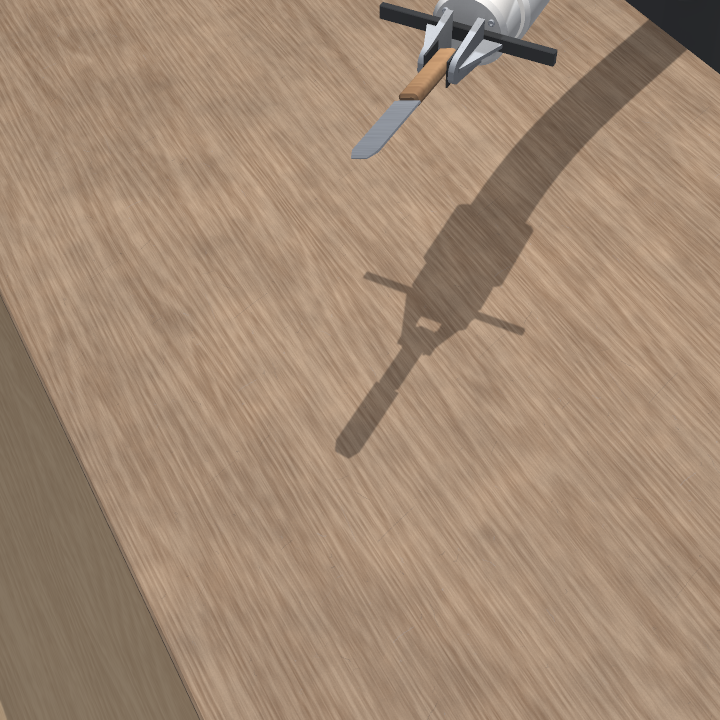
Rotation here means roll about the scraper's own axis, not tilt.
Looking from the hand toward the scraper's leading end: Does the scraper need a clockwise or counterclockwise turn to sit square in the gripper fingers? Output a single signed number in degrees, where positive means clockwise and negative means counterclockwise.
-20
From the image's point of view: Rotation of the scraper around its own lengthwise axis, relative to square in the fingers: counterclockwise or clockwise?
counterclockwise
